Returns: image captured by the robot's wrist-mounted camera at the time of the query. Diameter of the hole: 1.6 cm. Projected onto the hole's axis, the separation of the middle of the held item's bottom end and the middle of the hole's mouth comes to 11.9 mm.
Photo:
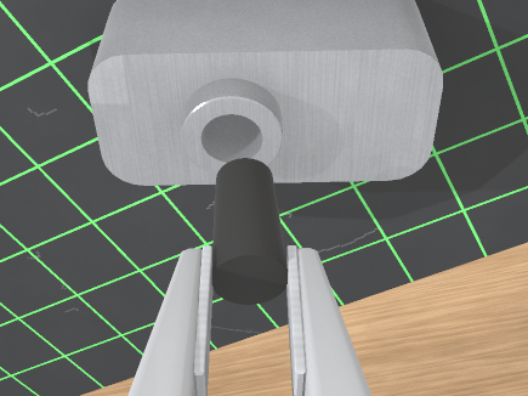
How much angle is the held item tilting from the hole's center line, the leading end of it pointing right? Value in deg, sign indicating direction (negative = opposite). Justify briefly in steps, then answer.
Leading end at [244, 179]
30 mm back along its center line: [249, 272]
If it were straight, that would be at [243, 270]
The difference has a component of 6.3 px right
At about 4.58 px/mm, that's 6.3 / 4.58 = 1.4 mm
Its rear end leans asin(1.4 / 30) = 3° that way, so its leading end points left
Answer: -3
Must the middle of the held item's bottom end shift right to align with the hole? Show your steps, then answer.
Leading end at [244, 179], hole at [231, 139]
Gap along the axis ≈ 11.9 mm
Pushed straight in, it lands at [244, 149]
Its miss has a component of 13.1 px right
Scale that way ≈ 3.83 px/mm
Offset = 13.1 / 3.83 = 3.4 mm
Answer: No
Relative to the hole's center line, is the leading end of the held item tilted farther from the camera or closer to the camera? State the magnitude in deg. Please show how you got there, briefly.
If it were straight, the held item would be seen about 41° from end-on
It's seen about 42° from end-on
Its rear end leans 42 - 41 = 1° farther from the camera, so its leading end points closer to the camera
Answer: Closer, 1°
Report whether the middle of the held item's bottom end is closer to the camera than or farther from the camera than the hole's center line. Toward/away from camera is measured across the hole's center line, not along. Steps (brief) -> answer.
Leading end at [244, 179], hole at [231, 139]
Gap along the axis ≈ 11.9 mm
Pushed straight in, it lands at [244, 149]
Its miss has a component of 10.2 px farther from the camera
Scale that way ≈ 3.0 px/mm
Offset = 10.2 / 3.0 = 3.4 mm
Answer: Farther
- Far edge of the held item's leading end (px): [243, 200]
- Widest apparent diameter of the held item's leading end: 57 px
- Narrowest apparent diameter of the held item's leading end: 42 px
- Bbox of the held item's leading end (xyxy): [216, 158, 272, 200]
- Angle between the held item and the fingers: 5°
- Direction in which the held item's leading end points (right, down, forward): [-0.06, -0.66, 0.75]
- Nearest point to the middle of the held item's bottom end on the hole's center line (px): [230, 169]
